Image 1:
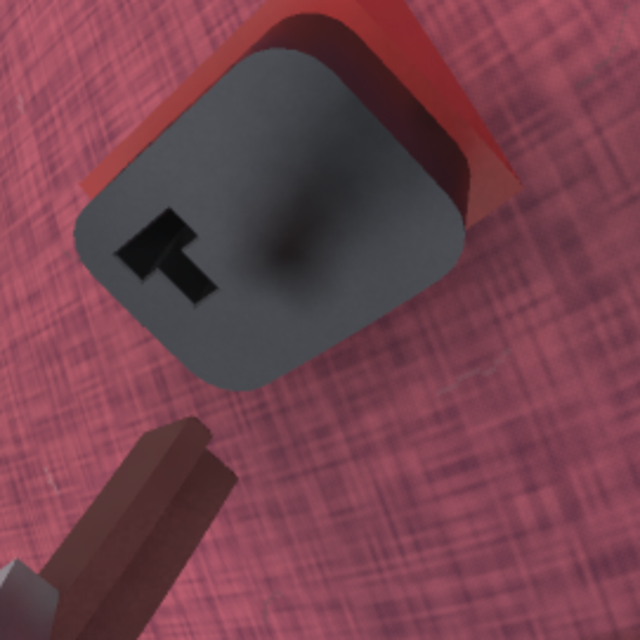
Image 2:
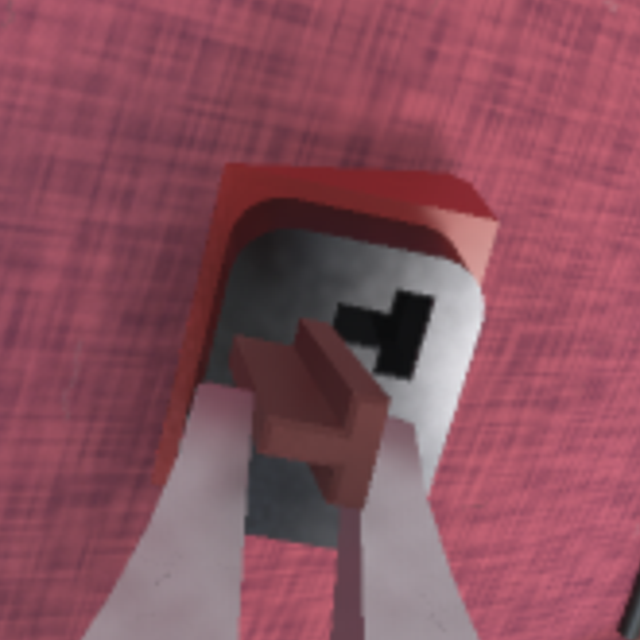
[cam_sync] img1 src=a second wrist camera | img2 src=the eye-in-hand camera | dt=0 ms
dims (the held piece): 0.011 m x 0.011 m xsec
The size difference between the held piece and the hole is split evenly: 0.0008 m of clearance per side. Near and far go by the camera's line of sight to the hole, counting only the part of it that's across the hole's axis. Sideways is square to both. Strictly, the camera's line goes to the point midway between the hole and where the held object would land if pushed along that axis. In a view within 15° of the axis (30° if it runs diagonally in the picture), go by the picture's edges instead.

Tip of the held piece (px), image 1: (201, 449)
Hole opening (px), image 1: (173, 266)
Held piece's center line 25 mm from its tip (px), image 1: (89, 614)
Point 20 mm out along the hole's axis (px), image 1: (109, 356)
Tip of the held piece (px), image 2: (274, 356)
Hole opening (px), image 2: (378, 331)
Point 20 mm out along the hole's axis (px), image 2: (399, 390)
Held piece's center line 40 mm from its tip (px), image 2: (318, 441)
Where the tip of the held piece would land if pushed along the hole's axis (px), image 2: (266, 299)
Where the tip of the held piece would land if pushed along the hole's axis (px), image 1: (250, 351)
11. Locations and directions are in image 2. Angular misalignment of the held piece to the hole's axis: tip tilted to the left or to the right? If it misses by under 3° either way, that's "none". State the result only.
Left
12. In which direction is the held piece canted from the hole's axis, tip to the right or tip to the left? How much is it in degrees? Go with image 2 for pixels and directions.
Left, 5°
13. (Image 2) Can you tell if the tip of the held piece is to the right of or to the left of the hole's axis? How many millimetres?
Left, 14.0 mm
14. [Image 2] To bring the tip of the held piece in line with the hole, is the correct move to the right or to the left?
Right
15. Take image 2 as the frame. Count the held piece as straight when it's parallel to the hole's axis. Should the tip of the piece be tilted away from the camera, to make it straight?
No
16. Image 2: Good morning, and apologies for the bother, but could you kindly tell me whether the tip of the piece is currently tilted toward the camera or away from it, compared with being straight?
Away
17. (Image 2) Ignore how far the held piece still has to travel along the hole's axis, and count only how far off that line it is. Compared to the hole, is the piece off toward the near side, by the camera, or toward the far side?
Toward the near side, 8.5 mm.
